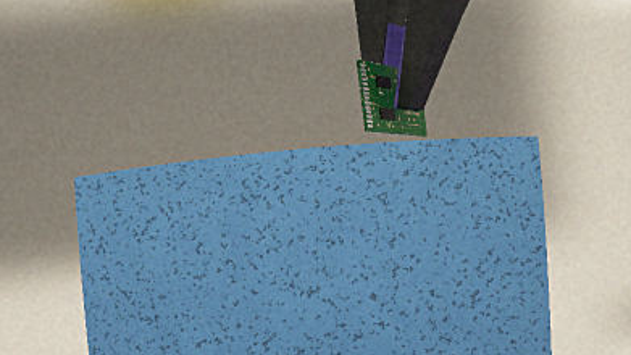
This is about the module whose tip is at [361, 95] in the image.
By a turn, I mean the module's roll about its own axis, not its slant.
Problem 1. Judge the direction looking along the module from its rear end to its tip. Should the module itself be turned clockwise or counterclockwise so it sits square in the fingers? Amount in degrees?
18° counterclockwise

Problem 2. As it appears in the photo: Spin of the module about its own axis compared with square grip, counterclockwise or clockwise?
Counterclockwise

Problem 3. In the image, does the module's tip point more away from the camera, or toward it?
Toward
